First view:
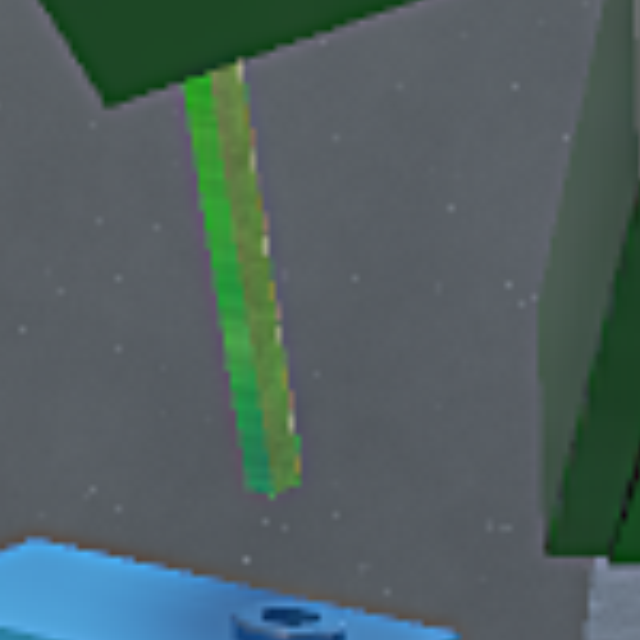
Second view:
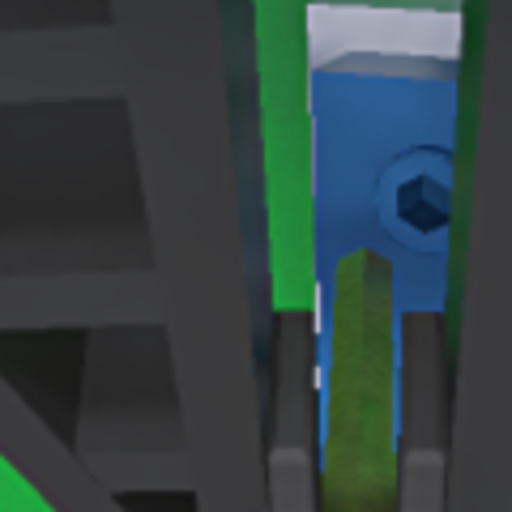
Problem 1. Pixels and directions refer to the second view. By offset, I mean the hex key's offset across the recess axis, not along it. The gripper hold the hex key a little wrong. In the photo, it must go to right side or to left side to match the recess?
Right side
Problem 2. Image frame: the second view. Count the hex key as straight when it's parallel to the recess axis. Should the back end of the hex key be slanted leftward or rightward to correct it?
It should be slanted leftward.
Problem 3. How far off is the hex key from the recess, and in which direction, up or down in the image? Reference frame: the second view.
3.1 mm down
